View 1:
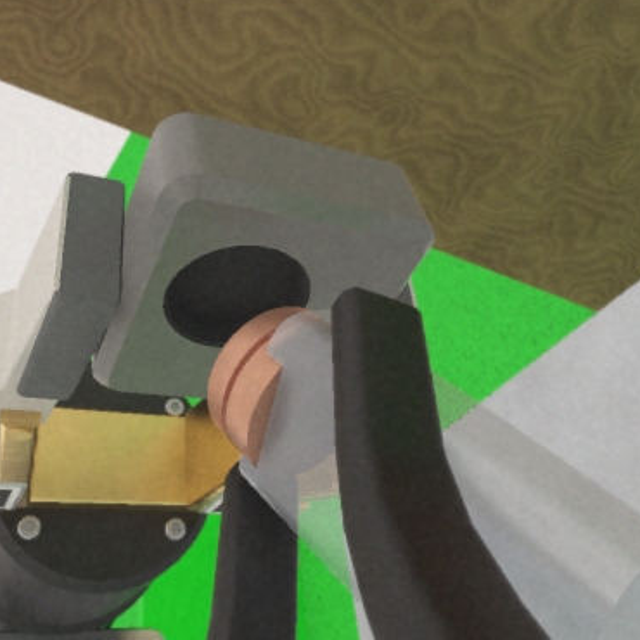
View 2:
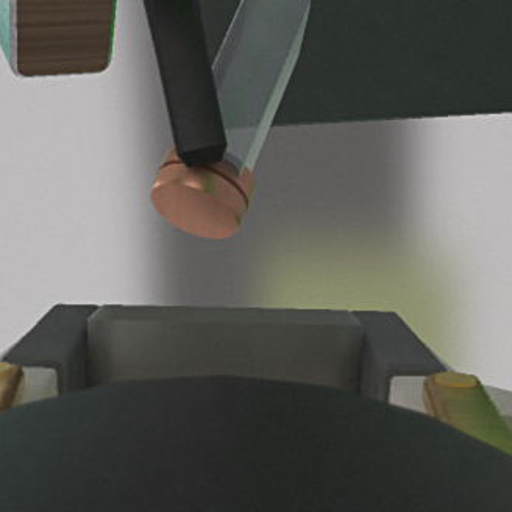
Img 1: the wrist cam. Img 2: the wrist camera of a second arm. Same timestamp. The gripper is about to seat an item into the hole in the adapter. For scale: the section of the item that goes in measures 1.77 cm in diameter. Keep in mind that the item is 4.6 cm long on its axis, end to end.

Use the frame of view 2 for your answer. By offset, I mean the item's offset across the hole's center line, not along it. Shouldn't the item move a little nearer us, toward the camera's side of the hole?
Yes
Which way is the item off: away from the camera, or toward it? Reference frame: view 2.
away
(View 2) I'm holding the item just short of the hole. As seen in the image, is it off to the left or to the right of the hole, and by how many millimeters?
To the left, 0.8 mm
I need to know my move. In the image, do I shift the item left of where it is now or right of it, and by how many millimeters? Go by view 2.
Right of it, 0.8 mm
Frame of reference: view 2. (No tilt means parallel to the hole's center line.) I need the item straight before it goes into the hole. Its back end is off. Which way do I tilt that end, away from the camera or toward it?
Toward the camera.
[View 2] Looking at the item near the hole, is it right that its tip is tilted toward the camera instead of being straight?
Yes
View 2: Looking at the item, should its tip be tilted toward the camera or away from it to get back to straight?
away
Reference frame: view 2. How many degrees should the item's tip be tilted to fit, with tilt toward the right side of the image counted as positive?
19°
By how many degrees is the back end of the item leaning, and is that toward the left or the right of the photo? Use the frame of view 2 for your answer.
19°, toward the right.
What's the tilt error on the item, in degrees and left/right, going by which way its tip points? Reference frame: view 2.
19° left
